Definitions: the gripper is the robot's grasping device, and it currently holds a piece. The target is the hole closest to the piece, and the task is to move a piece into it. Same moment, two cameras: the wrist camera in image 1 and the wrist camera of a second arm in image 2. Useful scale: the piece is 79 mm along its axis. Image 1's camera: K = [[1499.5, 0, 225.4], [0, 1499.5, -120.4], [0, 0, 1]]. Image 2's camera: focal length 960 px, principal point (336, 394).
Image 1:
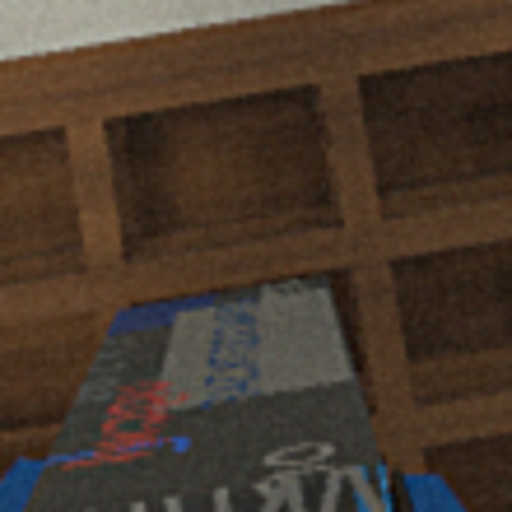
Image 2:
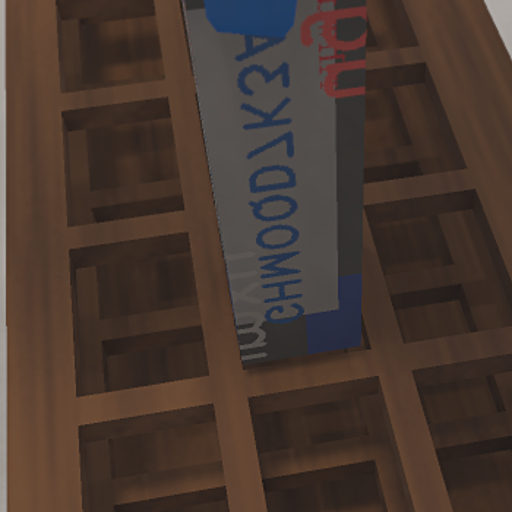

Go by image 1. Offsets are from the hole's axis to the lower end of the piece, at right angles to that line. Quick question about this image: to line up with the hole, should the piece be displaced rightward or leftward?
It should be displaced rightward.
